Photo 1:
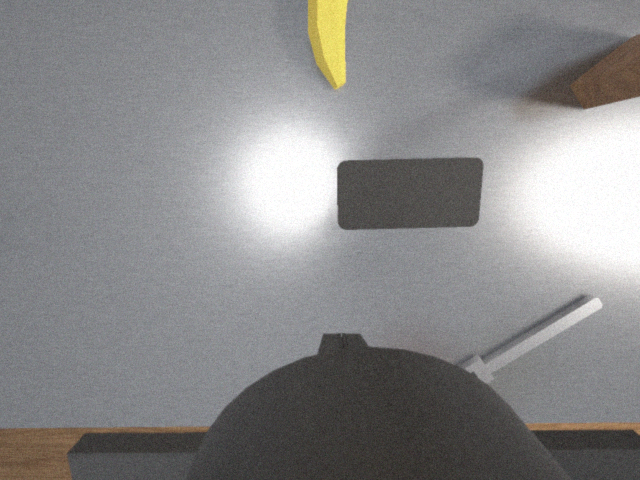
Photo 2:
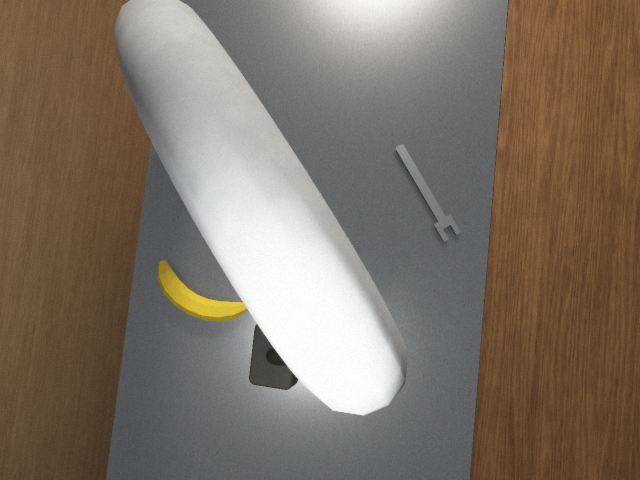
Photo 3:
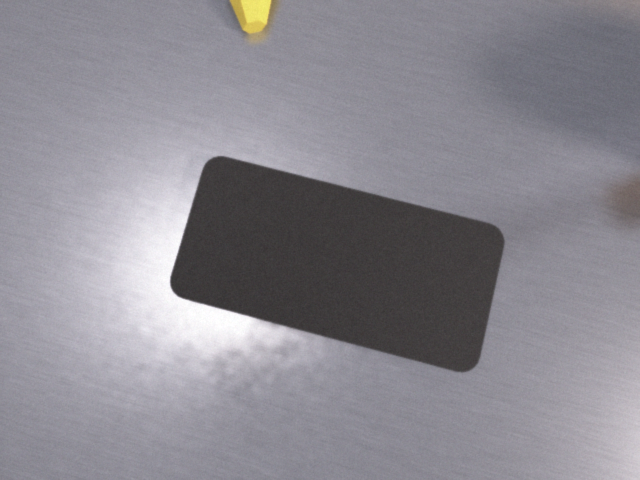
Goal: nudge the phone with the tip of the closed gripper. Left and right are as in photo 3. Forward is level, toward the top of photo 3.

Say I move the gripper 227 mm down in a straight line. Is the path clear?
No
